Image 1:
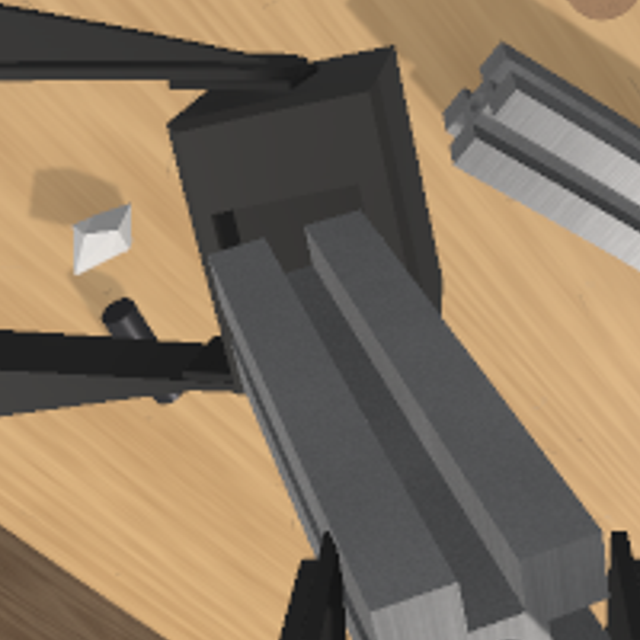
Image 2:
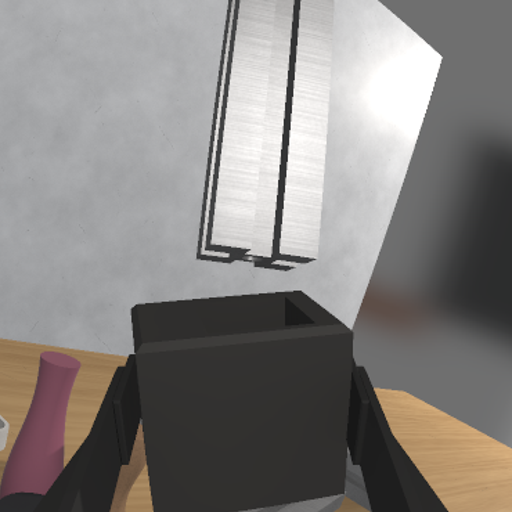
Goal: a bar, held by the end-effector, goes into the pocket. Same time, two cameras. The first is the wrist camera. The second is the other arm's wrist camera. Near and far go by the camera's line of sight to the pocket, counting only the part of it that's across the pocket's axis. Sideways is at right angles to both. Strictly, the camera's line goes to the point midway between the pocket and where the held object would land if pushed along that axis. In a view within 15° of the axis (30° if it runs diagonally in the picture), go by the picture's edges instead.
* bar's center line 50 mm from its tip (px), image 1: (372, 430)
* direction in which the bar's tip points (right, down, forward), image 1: [-0.35, -0.53, 0.77]
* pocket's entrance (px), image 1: (301, 271)
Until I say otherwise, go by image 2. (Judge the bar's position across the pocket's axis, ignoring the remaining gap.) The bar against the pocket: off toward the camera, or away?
away
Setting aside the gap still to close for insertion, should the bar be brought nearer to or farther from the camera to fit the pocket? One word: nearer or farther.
nearer
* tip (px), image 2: (252, 258)
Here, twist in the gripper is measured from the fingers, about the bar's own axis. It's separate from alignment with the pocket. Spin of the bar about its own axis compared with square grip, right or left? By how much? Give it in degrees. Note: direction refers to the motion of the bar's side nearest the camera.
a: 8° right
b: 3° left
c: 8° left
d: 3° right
a
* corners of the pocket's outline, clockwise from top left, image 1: (210, 214), (358, 184), (390, 327), (247, 354)
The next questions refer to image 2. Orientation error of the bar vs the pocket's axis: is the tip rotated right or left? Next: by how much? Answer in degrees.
left, 7°
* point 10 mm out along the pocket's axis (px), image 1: (294, 285)
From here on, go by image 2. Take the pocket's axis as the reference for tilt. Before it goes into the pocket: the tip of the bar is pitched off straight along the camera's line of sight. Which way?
Toward the lens
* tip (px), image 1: (300, 300)
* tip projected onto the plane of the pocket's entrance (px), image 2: (253, 311)
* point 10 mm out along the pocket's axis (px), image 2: (249, 280)
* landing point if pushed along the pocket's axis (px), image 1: (310, 276)
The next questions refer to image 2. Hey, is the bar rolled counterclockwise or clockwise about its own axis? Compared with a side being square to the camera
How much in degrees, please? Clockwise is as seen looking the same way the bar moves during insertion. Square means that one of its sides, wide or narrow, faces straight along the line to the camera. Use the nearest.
counterclockwise, 12°
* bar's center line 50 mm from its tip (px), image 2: (267, 104)
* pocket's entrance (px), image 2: (250, 312)
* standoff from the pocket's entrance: 16.1 mm
